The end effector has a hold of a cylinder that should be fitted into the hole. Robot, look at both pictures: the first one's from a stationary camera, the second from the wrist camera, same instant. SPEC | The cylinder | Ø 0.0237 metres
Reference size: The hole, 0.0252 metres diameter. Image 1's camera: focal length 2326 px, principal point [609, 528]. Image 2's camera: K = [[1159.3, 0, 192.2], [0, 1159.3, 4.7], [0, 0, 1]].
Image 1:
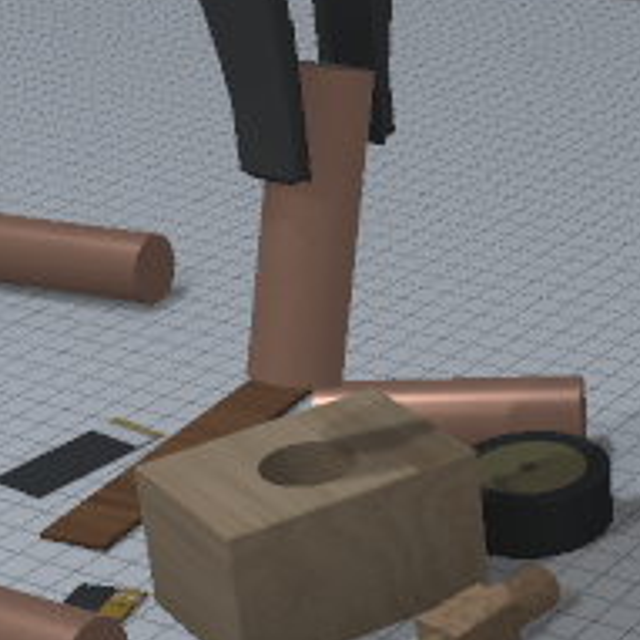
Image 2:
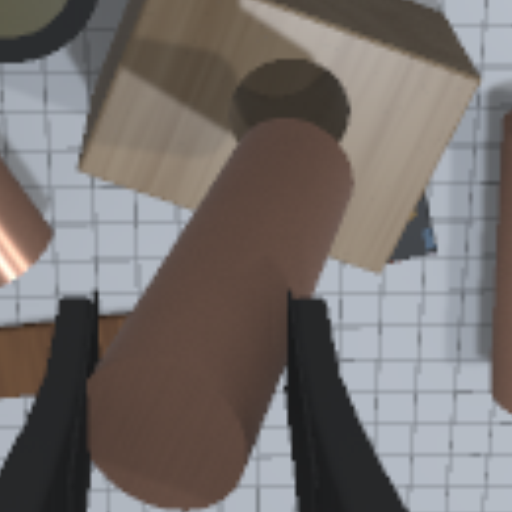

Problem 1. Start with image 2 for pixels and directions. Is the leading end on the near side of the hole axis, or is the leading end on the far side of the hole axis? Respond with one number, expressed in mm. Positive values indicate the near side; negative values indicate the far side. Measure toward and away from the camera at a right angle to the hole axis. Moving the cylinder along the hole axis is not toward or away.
-1.9
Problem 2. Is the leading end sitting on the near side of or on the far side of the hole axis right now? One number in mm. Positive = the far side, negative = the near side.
1.9
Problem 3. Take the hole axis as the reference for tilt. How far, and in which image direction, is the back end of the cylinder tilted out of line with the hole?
17° to the left
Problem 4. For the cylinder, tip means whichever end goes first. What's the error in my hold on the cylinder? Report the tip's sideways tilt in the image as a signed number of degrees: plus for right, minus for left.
17°
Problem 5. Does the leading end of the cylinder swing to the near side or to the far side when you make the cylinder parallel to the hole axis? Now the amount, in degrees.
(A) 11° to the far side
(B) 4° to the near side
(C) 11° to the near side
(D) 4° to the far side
B
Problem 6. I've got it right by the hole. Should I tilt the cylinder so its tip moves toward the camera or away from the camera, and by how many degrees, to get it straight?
Tip toward the camera, 4°
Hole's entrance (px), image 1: [308, 463]
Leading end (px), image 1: [294, 378]
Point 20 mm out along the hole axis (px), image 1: [299, 391]
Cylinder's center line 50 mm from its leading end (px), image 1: [314, 175]
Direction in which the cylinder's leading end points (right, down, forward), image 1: [-0.13, 0.96, 0.24]
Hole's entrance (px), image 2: [289, 114]
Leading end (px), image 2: [291, 175]
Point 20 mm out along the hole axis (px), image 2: [297, 159]
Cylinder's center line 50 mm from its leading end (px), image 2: [216, 323]
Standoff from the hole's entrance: 22.4 mm
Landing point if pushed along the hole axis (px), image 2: [283, 123]
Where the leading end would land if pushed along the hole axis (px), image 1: [304, 460]
